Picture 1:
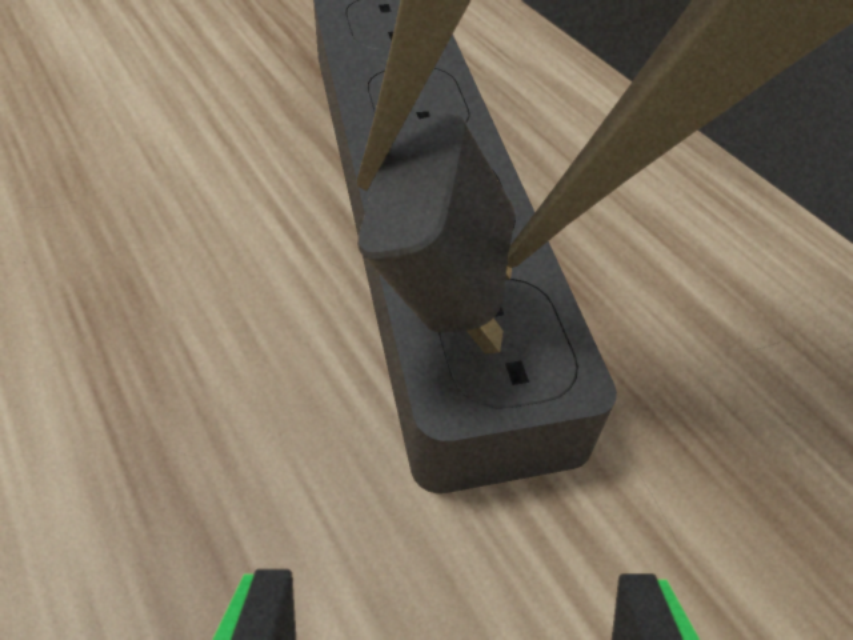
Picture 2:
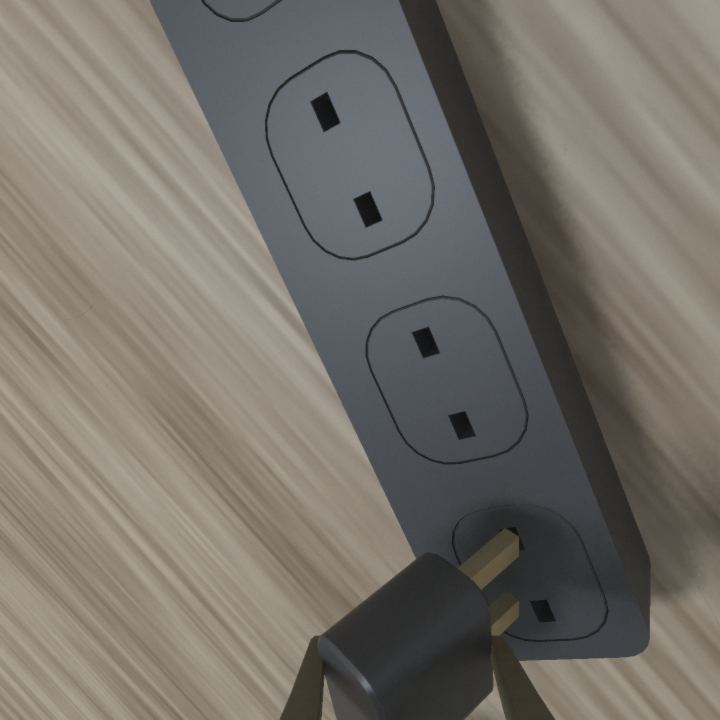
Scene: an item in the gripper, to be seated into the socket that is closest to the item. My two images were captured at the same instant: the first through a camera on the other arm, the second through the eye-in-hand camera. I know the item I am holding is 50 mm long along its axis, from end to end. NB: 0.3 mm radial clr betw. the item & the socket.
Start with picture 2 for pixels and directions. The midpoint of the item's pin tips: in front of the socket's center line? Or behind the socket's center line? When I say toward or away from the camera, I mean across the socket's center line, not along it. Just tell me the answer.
in front
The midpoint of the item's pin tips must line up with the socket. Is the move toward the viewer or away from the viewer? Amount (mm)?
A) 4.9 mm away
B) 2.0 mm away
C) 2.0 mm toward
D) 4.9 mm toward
A
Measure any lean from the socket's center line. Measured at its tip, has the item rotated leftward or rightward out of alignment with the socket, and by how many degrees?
Rightward, 26°
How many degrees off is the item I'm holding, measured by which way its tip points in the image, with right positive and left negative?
26°
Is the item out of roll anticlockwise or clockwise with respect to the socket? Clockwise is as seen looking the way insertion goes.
clockwise
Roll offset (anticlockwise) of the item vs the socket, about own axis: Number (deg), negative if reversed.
-25
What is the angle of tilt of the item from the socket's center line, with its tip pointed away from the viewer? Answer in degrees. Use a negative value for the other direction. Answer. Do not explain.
-14
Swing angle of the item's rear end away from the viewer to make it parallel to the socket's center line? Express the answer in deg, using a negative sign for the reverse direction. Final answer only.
-14
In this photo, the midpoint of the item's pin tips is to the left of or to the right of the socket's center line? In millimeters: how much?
left, 3.3 mm
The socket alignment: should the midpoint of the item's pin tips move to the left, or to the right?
right
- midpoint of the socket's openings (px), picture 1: (504, 338)
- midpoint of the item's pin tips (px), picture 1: (500, 306)
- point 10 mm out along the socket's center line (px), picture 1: (509, 314)
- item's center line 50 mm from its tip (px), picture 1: (409, 179)
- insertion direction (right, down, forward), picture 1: [-0.05, 0.64, 0.77]
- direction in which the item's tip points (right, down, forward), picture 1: [0.45, 0.52, 0.73]
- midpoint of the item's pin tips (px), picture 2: (513, 572)
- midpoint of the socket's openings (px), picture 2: (527, 575)
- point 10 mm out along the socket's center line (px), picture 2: (520, 603)
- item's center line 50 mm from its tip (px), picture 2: (355, 716)
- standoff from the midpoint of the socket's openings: 6.2 mm
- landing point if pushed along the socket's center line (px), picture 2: (518, 556)
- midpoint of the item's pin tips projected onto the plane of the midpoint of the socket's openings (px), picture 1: (497, 321)
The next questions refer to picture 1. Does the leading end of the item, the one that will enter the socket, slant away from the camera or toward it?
away
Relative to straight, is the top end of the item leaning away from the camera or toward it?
It leans 11 degrees toward the camera.
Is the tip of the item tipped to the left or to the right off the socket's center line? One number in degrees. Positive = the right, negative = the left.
28
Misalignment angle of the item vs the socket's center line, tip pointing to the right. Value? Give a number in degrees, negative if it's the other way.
28
